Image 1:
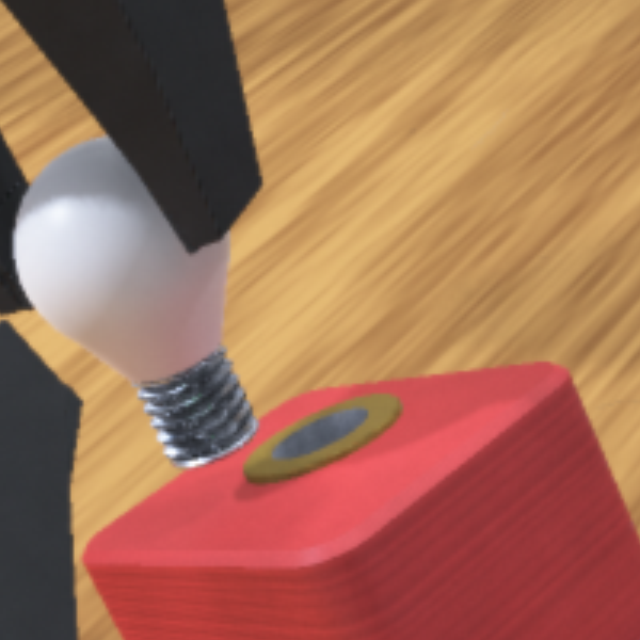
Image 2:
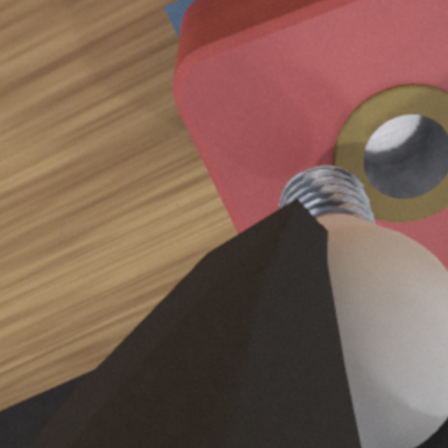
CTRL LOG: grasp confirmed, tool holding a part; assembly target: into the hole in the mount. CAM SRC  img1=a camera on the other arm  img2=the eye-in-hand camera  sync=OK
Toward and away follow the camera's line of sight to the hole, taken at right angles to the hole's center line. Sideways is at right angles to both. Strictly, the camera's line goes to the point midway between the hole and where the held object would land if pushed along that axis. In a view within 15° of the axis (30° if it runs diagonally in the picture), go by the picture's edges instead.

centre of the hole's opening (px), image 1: (319, 433)
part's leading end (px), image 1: (215, 444)
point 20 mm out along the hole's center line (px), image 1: (272, 331)
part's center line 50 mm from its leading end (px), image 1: (91, 175)
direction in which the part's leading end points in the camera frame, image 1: [0.39, 0.85, 0.36]
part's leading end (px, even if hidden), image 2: (322, 200)
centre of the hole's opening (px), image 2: (408, 157)
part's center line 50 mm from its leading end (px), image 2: (368, 404)
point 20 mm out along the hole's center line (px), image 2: (434, 203)
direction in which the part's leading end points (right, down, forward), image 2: [-0.15, -0.54, 0.83]
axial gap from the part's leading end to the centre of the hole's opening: 8.5 mm
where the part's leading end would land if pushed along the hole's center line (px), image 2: (316, 181)
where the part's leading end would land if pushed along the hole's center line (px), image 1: (236, 488)
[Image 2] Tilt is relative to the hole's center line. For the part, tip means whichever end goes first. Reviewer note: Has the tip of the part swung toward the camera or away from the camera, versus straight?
The tip has swung 6° toward the camera.
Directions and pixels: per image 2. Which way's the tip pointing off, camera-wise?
Toward the camera.
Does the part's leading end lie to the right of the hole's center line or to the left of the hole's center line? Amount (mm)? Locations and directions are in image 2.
left, 18.8 mm
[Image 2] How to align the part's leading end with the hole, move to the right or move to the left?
right
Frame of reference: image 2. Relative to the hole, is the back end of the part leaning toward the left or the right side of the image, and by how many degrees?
Toward the left side, 3 degrees
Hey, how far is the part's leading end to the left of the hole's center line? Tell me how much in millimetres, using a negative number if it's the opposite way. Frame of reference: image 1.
+17.0
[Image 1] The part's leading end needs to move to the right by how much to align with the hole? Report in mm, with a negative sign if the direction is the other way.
+17.0
